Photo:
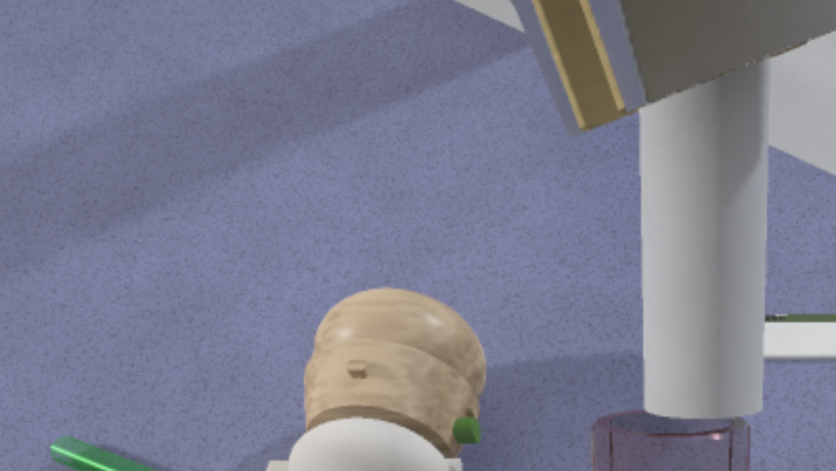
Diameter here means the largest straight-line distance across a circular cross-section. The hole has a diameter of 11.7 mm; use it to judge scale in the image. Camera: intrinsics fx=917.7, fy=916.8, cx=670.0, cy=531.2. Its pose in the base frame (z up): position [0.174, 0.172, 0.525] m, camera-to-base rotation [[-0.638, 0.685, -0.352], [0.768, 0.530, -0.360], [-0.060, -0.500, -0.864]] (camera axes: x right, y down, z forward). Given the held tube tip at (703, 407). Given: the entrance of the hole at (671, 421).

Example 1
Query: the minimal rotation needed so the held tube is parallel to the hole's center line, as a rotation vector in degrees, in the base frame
[0, -1, 0]

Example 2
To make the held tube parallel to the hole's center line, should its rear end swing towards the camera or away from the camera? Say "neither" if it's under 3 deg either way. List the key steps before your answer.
If it were straight, the held tube would be seen about 80° from end-on
It's seen about 80° from end-on
Its rear end leans 80 - 80 = 0°
So: neither

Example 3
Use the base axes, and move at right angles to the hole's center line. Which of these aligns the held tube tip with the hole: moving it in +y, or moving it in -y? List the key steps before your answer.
Move right ≈ -3.1 mm, along [-0.63, 0.78, -0.05]
Move away from the camera ≈ 0.6 mm, along [-0.55, -0.49, -0.68]
y: -3.1 × 0.78 + 0.6 × -0.49 = -2.7 mm
So: -y

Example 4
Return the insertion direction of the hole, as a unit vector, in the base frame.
[0.55, 0.40, -0.73]
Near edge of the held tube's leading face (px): (704, 418)
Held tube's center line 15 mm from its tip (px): (703, 240)
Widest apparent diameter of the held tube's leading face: 118 px
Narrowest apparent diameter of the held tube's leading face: 21 px
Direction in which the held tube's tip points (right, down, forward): [0.01, 0.95, 0.31]
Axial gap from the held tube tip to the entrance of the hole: 1.4 mm
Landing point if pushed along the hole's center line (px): (703, 422)
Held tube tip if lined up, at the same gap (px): (671, 406)
